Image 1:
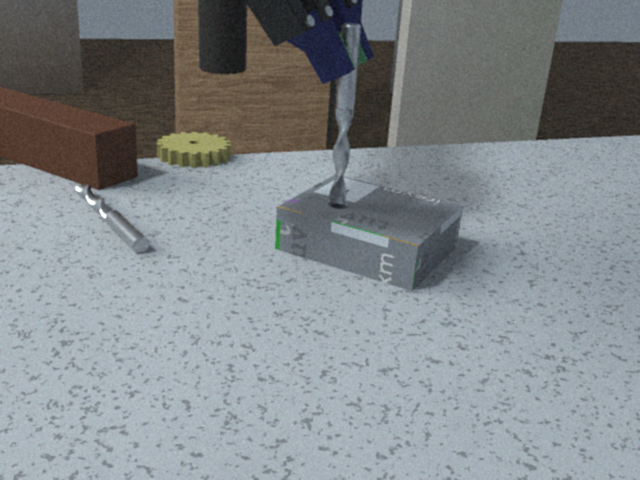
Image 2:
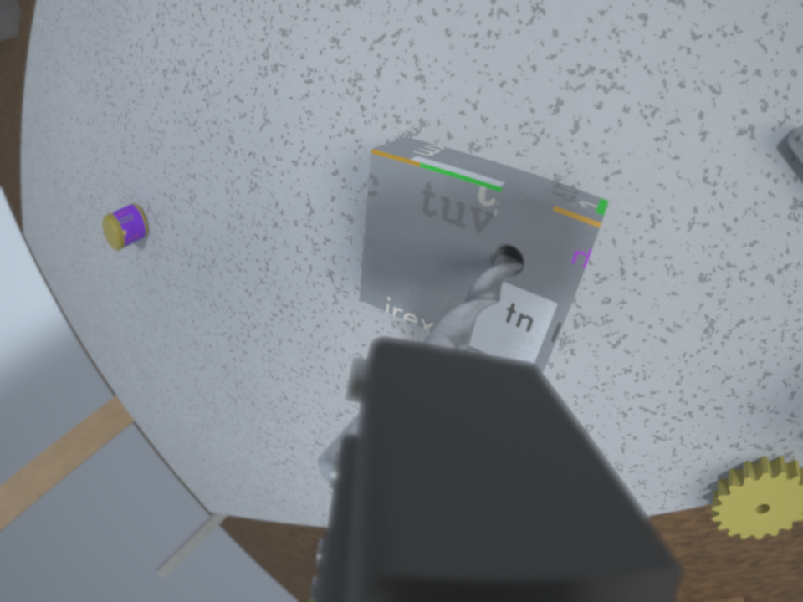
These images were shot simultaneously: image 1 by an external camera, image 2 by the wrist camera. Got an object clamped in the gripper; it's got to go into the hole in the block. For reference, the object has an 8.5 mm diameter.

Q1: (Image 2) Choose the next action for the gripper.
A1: Move the object 1 mm to the left. Then slide it straight in.

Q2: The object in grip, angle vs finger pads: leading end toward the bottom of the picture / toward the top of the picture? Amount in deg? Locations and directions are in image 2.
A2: 10.2° up

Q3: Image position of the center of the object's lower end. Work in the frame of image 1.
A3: (337, 201)

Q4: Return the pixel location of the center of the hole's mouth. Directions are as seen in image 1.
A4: (339, 204)

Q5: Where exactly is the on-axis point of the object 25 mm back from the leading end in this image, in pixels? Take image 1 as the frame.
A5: (341, 153)

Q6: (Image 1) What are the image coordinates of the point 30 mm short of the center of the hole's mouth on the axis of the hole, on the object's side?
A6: (344, 146)

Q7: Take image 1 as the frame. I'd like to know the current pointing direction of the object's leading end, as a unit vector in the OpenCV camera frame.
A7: [-0.06, 0.91, 0.42]

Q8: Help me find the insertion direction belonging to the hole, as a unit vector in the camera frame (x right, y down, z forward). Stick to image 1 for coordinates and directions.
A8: [-0.06, 0.91, 0.42]

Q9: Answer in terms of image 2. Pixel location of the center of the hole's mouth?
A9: (507, 260)

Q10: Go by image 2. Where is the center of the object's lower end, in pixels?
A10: (509, 262)

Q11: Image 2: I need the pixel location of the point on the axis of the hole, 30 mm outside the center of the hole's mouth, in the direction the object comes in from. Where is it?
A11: (469, 308)

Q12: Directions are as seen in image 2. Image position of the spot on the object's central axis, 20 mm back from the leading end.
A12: (485, 293)

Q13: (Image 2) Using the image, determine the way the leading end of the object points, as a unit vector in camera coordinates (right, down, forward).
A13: [0.50, -0.47, 0.73]

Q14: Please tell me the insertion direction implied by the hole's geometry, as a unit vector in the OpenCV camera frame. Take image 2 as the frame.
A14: [0.50, -0.47, 0.73]

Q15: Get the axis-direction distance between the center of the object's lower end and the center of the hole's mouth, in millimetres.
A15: 1

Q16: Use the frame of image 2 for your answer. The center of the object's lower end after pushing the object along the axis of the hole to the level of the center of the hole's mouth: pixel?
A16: (510, 260)

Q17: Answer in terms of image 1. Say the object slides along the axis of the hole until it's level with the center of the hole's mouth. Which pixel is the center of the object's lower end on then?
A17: (337, 204)
